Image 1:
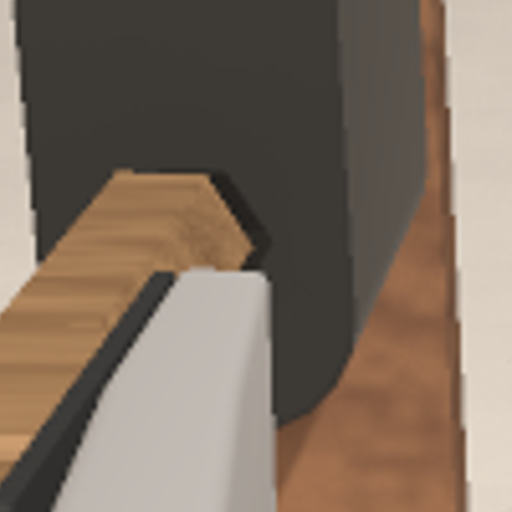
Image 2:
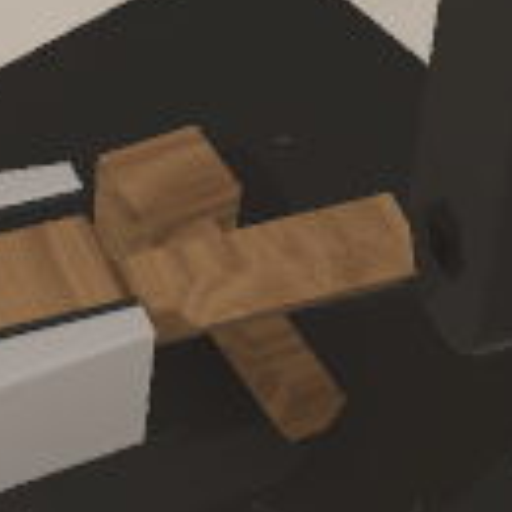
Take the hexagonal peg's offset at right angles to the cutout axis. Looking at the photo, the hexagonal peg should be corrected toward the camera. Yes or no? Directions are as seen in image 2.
No
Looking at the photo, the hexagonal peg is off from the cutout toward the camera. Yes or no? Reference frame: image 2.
Yes
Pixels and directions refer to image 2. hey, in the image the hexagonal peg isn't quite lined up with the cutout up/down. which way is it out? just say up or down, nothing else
up
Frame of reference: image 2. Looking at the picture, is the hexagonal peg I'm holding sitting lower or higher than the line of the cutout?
higher
